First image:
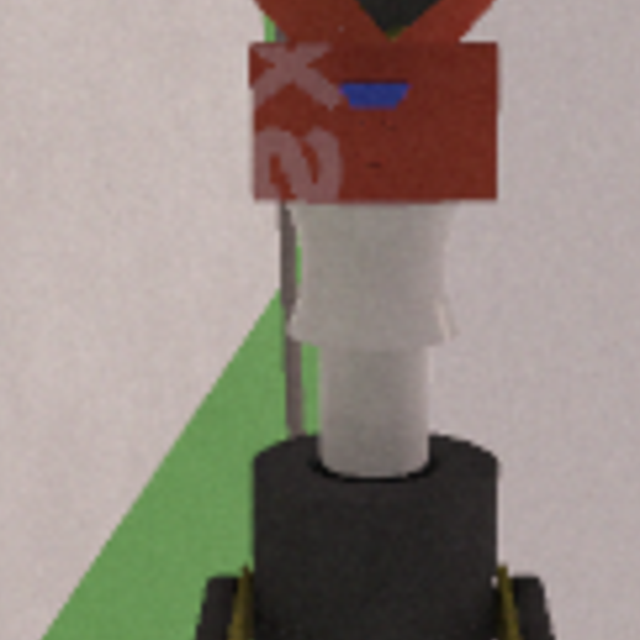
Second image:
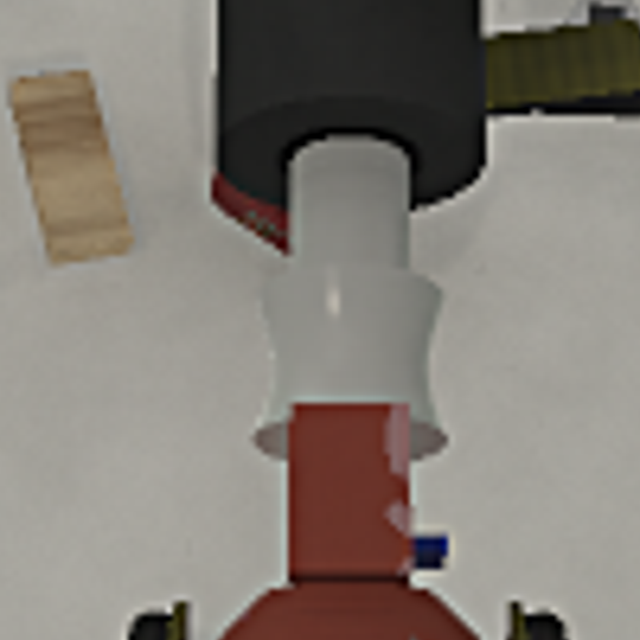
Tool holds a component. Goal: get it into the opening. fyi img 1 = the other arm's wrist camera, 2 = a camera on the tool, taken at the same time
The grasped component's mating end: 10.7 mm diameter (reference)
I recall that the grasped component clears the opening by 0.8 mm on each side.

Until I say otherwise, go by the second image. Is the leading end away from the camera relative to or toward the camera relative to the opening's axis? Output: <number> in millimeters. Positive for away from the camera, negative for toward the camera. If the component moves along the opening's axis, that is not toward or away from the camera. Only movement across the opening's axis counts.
0.0
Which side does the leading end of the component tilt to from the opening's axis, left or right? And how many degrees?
0°
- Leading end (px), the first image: (374, 461)
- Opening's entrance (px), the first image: (374, 462)
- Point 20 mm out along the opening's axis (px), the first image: (374, 263)
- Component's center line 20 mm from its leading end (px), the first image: (374, 261)
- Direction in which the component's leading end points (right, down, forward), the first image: [0.00, 0.96, 0.29]
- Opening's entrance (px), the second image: (350, 161)
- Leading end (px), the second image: (350, 162)
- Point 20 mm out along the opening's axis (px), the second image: (350, 371)
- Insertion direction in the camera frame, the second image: [0.00, -0.97, 0.26]
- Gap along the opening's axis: 0.1 mm
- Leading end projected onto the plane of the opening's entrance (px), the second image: (350, 161)
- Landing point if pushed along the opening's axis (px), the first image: (374, 462)
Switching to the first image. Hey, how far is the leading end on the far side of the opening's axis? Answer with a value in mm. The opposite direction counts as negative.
0.0
